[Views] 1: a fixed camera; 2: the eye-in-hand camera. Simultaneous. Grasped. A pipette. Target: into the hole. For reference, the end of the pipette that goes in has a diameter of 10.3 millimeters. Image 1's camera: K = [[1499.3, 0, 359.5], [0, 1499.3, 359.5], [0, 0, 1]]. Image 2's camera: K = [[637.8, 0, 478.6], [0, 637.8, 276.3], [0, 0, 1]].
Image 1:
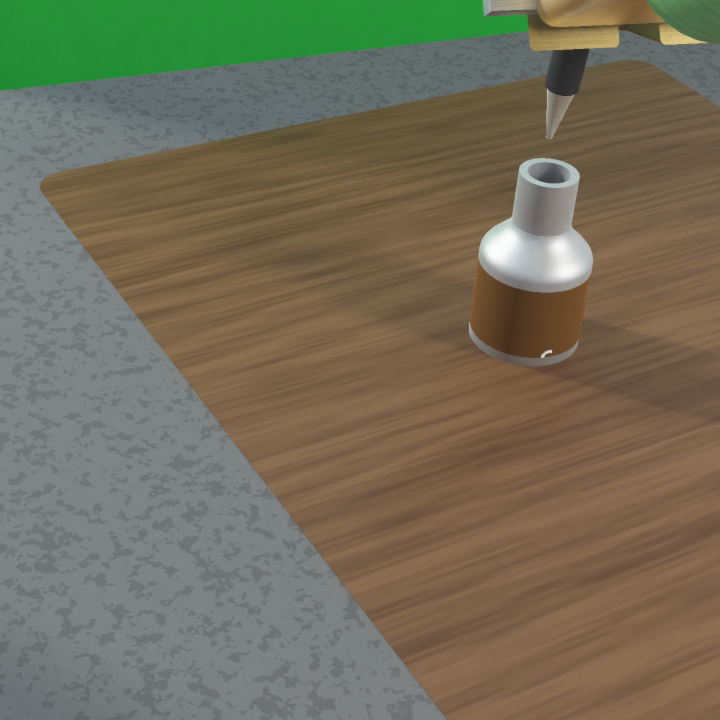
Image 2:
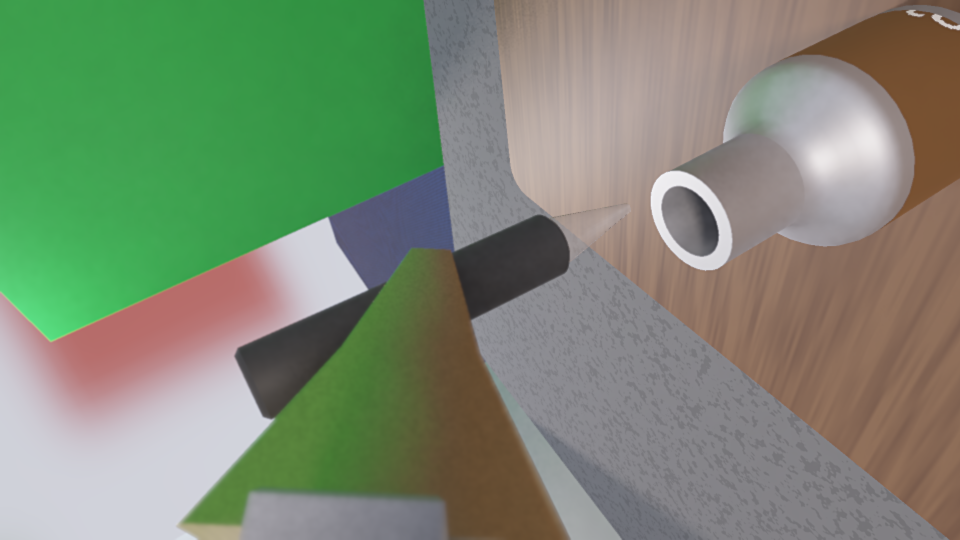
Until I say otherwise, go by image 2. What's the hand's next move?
Tilt the pipette's rear end 5° away from the camera, pivoting on its tip. Shift the pipette 8.6 mm down in the image and 2.3 mm towards the camera. Then slide it straight in.
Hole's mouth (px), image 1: [549, 172]
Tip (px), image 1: [548, 137]
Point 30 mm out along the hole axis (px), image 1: [561, 99]
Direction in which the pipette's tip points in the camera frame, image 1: [-0.15, 0.81, 0.56]
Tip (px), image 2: [627, 207]
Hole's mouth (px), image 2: [688, 221]
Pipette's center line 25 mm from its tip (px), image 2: [530, 253]
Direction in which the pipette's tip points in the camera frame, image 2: [0.84, -0.39, 0.38]
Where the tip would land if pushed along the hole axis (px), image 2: [663, 189]
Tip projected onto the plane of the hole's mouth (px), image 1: [545, 161]
